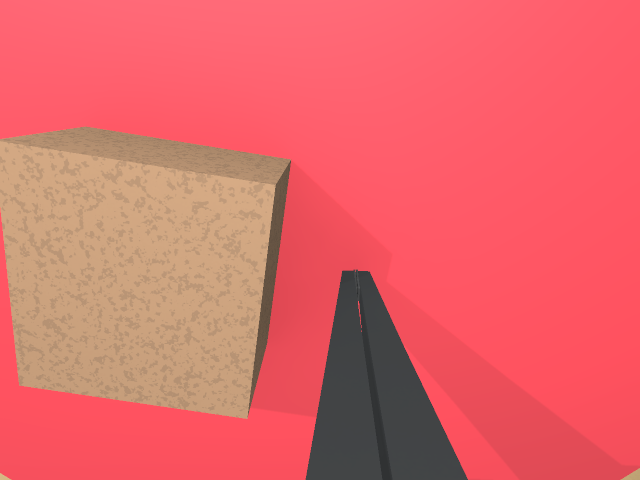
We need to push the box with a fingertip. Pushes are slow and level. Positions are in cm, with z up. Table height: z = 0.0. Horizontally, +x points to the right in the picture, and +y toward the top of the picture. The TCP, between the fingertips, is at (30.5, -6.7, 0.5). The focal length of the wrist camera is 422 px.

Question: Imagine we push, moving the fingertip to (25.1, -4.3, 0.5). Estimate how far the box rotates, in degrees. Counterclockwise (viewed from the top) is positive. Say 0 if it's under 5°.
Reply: 19
